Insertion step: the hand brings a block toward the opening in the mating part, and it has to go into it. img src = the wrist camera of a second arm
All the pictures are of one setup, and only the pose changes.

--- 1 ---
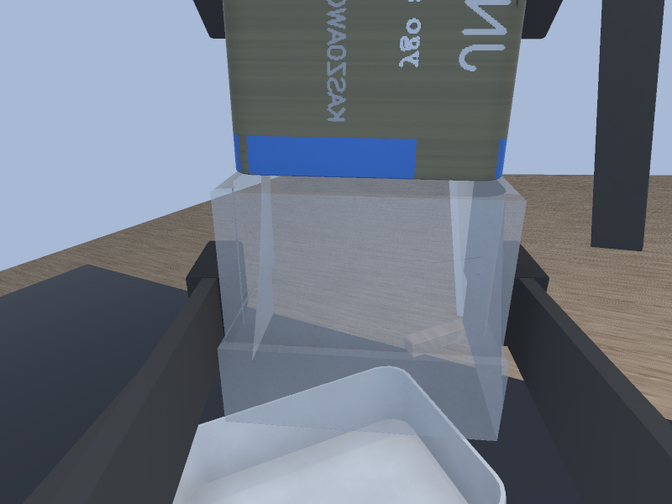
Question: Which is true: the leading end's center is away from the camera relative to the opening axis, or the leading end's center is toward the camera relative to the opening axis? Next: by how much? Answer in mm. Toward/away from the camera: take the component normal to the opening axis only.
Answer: 0.0 mm
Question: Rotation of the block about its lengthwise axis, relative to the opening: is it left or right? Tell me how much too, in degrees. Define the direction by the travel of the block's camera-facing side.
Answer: 0°
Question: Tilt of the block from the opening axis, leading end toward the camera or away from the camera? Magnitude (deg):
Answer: 0°

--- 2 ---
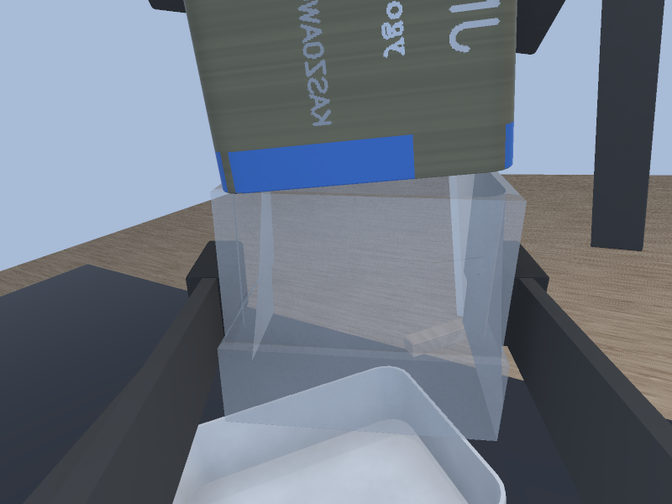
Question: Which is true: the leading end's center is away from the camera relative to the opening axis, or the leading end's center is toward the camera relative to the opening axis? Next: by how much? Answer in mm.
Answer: toward, 8.3 mm
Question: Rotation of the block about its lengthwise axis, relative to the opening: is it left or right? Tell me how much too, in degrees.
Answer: 0°
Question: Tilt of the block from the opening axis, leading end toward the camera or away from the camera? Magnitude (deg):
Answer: 0°

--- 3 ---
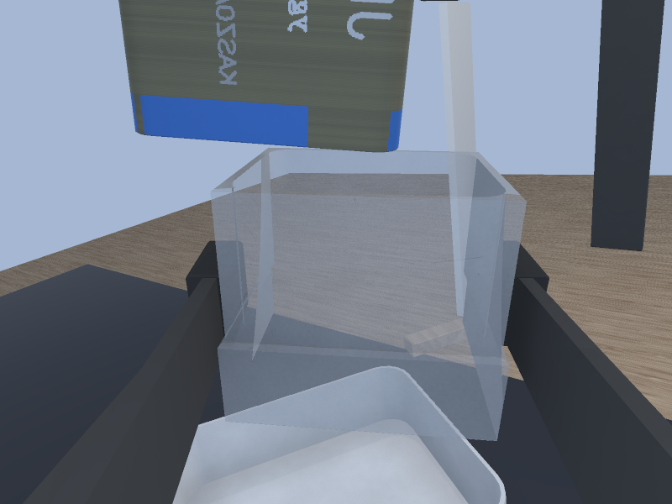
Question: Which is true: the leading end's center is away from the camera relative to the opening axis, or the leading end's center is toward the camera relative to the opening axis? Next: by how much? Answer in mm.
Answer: away, 3.0 mm
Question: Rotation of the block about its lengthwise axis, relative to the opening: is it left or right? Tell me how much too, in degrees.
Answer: 0°
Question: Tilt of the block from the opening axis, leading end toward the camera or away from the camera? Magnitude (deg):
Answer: away, 3°

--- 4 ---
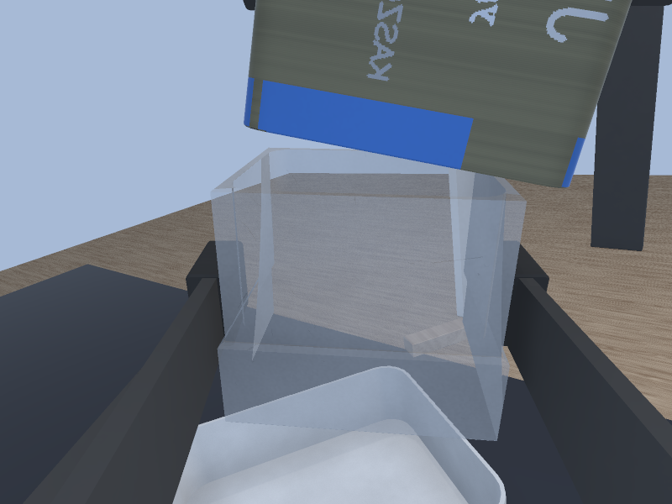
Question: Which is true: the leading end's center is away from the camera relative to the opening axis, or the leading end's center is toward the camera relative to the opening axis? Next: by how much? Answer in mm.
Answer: toward, 16.4 mm
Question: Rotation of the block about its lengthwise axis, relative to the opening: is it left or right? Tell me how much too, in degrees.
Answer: left, 4°
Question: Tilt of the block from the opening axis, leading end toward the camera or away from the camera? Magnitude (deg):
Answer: toward, 4°

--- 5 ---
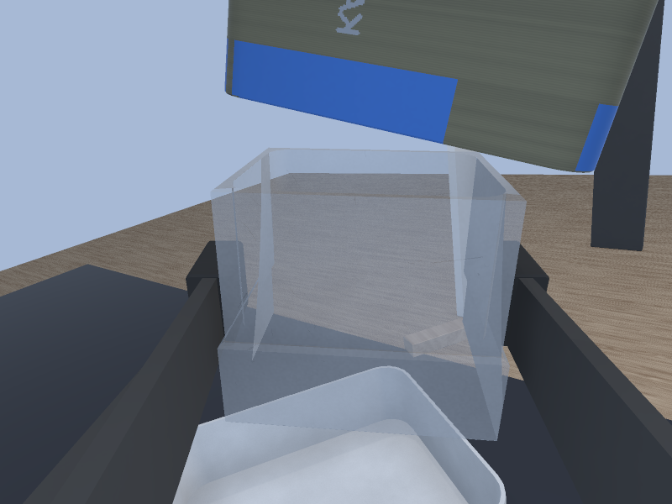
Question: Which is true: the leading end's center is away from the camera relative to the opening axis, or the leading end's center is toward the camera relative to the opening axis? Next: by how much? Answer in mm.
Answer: toward, 27.4 mm
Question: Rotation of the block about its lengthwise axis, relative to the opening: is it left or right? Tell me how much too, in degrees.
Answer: left, 20°
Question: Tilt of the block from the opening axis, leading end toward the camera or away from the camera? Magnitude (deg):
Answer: away, 1°

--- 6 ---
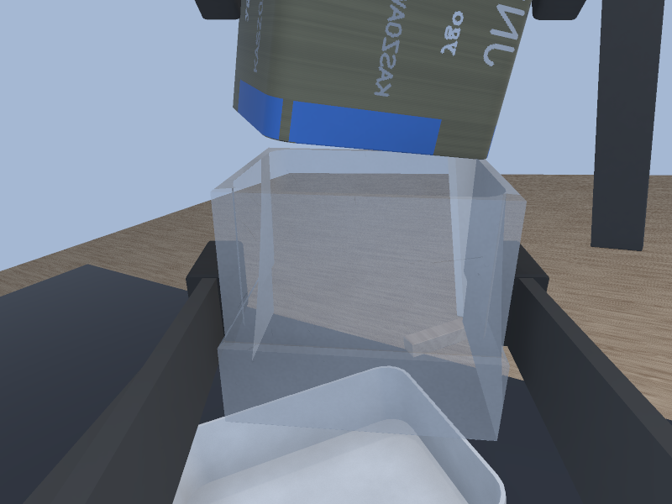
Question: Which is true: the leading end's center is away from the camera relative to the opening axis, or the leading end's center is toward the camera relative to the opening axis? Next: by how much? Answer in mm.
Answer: away, 6.9 mm
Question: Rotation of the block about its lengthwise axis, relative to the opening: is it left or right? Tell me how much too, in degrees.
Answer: right, 27°
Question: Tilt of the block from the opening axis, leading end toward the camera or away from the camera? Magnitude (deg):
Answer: 0°
